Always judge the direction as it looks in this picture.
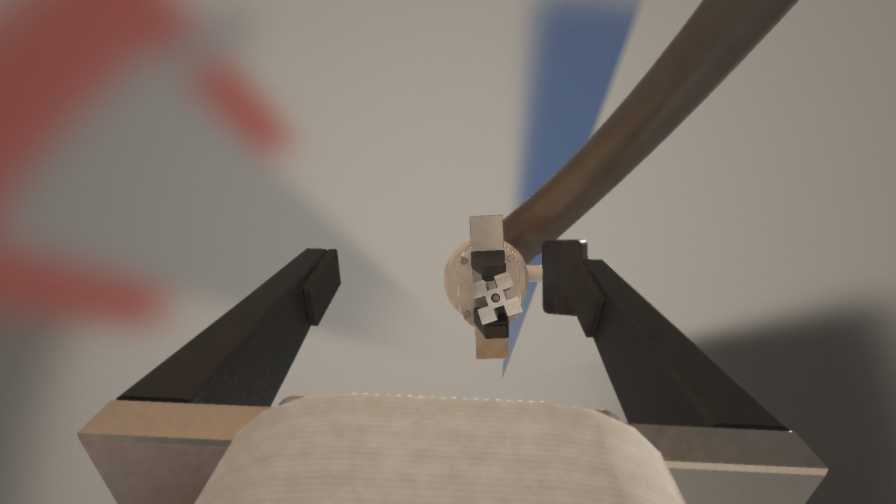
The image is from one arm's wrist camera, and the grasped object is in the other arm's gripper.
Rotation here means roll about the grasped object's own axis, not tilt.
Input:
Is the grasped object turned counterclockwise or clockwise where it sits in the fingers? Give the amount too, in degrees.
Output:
Counterclockwise, 16.2°
